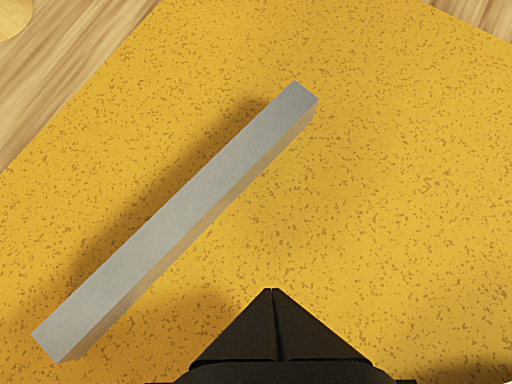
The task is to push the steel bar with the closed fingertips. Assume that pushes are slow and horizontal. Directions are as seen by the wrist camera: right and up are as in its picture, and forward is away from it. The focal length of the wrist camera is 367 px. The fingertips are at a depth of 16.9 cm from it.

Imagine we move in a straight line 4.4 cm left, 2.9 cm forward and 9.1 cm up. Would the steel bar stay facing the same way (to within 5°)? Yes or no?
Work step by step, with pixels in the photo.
The push goes from (271, 302) to (186, 118).
In the photo, it goes mostly up.
The center of mass is at (194, 210). Projected to the push's height, it's at (192, 206).
The push's line passes right of the center of mass.
Pushing up, right of the center of mass, turns it counterclockwise.
Answer: No
